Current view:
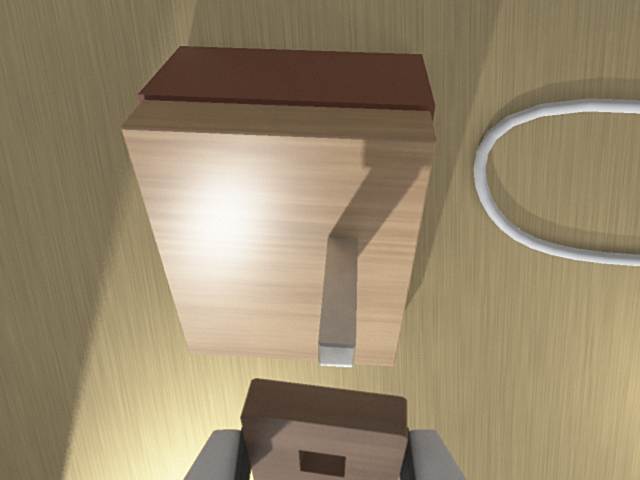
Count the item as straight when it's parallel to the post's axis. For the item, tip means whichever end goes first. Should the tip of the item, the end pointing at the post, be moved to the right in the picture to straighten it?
No
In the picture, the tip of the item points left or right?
right
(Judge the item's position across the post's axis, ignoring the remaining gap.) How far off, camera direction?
1.9 mm too far from the camera.
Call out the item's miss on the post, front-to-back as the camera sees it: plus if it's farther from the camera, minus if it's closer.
+1.9 mm
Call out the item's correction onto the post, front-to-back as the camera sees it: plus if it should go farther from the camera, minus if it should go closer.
-1.9 mm
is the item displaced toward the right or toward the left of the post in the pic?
toward the left
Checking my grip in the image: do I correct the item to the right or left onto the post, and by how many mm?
Right, 1.2 mm
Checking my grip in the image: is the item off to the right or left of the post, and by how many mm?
Left, 1.2 mm
